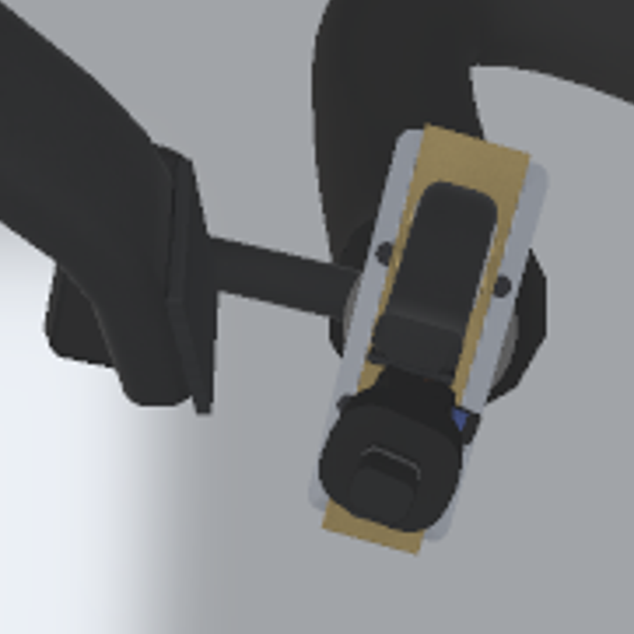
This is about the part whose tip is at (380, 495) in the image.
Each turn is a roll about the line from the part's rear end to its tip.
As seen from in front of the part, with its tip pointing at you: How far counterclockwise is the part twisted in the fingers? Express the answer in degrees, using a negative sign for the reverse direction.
-8
